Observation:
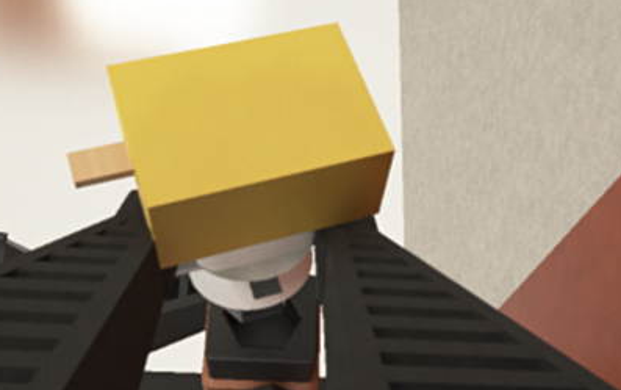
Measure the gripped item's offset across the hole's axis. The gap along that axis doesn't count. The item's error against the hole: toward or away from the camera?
Toward
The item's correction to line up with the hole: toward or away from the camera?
Away
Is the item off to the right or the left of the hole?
It's off to the left.
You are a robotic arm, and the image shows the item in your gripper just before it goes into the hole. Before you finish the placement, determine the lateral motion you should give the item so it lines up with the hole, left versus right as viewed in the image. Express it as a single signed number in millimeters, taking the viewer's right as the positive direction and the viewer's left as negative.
+2.5 mm
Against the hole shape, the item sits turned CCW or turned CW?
CCW
